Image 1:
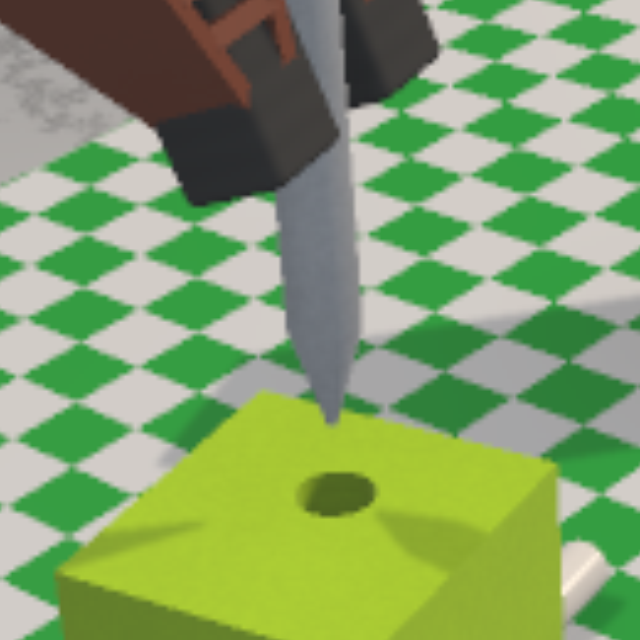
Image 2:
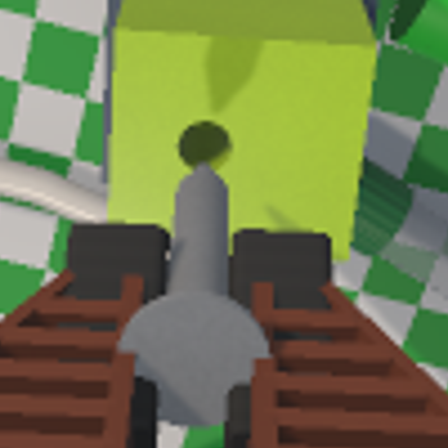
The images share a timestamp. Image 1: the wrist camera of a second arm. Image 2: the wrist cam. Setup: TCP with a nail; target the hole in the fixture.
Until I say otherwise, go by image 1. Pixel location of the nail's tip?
[332, 423]
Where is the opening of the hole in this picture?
[335, 493]
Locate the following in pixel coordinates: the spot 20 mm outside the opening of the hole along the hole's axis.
[315, 256]
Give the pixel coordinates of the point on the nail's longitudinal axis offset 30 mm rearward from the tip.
[302, 48]
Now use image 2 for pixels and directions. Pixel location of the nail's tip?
[204, 165]
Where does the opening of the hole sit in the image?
[205, 147]
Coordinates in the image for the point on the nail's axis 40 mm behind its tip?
[194, 352]
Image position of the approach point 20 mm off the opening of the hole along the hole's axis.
[201, 220]
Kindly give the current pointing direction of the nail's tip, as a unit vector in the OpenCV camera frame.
[0.04, -0.48, 0.88]
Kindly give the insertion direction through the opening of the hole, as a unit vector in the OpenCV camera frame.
[0.04, -0.48, 0.88]
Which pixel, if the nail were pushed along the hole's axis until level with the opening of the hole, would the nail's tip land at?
[205, 145]
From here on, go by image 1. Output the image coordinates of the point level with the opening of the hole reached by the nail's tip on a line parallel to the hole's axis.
[338, 494]
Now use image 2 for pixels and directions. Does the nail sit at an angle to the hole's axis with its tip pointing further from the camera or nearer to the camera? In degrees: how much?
Further, 0.1°
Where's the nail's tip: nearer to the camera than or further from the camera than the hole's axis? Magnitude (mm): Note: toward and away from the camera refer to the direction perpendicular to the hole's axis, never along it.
Nearer, 0.2 mm
